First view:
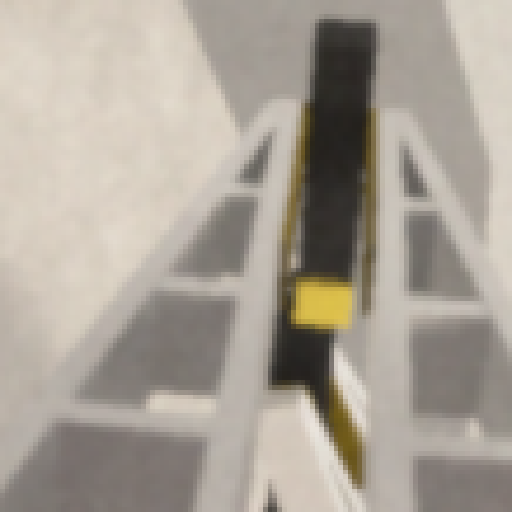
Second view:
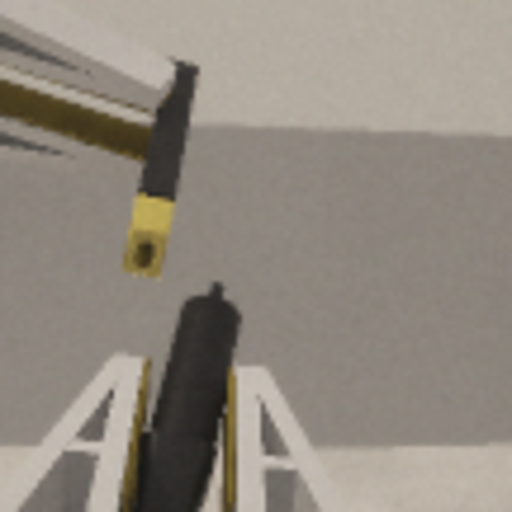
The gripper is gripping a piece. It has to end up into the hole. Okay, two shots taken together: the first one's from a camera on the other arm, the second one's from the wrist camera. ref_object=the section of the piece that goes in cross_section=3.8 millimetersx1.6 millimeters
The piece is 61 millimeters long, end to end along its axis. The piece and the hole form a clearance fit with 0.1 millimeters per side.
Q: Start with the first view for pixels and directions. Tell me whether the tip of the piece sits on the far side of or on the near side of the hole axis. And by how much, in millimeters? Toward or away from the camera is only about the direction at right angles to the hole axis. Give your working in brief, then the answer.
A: The first view: leading end at (304, 272), hole at (322, 315)
The second view: leading end at (216, 294), hole at (144, 255)
Let g be the gap along the axis, d the offset away from the first view's camera, and s the offset to the right in the first view
s ≈ -2.6 mm
In the first view it looks -5.3 mm out along the axis: 0.73 g - 0.68 d - 0.01 s = -5.3
In the second view it looks 9.0 mm across the axis (right is positive): 1.0 d + 0.02 s = 9.0
Solving: g = 1.1 mm, d = 9.1 mm
=> far side, 9.1 mm
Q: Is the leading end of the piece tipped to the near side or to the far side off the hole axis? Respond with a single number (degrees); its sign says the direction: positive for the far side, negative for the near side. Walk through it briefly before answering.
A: Leading end at (304, 272)
10 mm back along its center line: (301, 332)
If it were straight, that would be at (300, 328)
The difference has a component of 3.5 px to the near side
At about 5.15 px/mm, that's 3.5 / 5.15 = 0.7 mm
Its tail end leans asin(0.7 / 10) = 4° that way, so its leading end points to the far side
=> 4
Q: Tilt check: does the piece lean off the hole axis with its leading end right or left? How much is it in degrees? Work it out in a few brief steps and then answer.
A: Leading end at (304, 272)
10 mm back along its center line: (301, 332)
If it were straight, that would be at (300, 328)
The difference has a component of 1.3 px right
At about 7.59 px/mm, that's 1.3 / 7.59 = 0.2 mm
Its tail end leans asin(0.2 / 10) = 1° that way, so its leading end points left
=> left, 1°
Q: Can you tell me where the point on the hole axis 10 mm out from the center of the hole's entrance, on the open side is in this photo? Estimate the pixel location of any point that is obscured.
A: (317, 372)
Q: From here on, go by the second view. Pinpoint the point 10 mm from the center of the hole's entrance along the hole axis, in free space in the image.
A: (133, 310)
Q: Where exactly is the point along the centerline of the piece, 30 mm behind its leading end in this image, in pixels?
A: (173, 474)
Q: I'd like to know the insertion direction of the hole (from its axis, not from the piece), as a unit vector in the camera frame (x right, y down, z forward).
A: [0.08, -0.52, 0.85]
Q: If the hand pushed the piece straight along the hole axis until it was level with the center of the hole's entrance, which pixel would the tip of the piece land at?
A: (216, 288)
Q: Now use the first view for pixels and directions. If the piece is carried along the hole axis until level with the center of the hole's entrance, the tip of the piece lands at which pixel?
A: (305, 265)
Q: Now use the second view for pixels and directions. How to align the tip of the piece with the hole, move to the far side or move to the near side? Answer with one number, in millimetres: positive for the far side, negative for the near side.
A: -3.2
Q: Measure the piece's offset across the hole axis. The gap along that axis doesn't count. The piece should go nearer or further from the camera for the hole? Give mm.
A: Nearer, 3.2 mm.
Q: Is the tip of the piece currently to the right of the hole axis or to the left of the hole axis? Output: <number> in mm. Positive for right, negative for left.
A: 8.9
